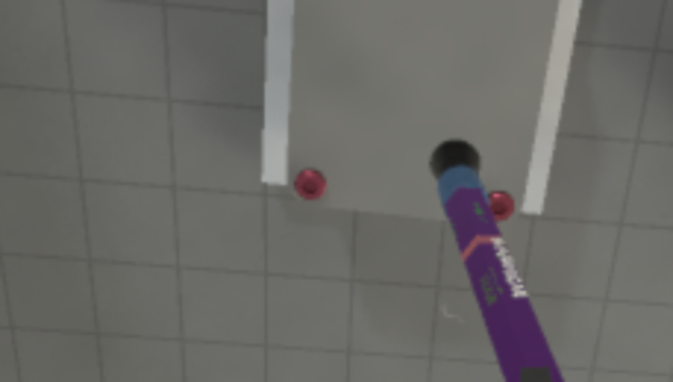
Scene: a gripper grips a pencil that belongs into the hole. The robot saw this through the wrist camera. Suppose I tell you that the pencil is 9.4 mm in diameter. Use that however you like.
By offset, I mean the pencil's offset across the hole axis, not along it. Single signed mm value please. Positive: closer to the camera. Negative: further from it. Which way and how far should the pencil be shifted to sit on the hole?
-1.3
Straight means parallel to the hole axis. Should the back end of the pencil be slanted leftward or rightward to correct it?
It should be slanted leftward.
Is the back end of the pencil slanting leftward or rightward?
It slants rightward.
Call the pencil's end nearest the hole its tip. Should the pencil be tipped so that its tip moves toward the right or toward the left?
Its tip should move toward the right.
